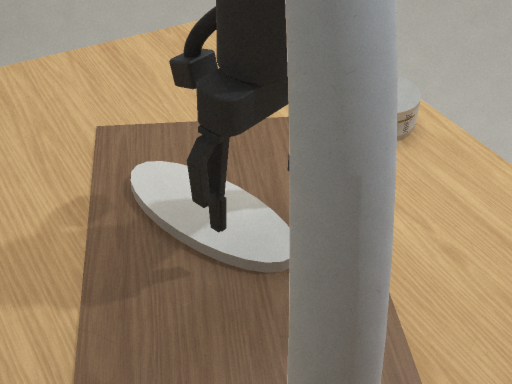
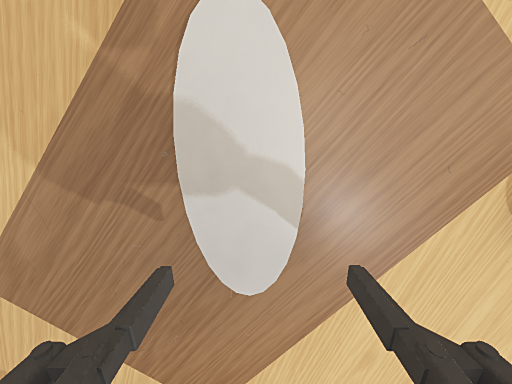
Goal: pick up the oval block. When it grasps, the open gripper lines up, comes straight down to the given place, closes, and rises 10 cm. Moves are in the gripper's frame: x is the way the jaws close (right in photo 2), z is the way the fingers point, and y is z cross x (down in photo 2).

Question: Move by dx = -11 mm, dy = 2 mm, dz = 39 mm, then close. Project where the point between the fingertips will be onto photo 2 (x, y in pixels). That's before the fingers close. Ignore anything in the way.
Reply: (243, 239)

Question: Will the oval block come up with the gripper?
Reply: Yes.

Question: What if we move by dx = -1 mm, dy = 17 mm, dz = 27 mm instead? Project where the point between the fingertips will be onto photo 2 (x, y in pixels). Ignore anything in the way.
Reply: (257, 267)

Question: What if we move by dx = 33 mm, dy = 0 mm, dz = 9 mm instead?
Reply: (318, 263)
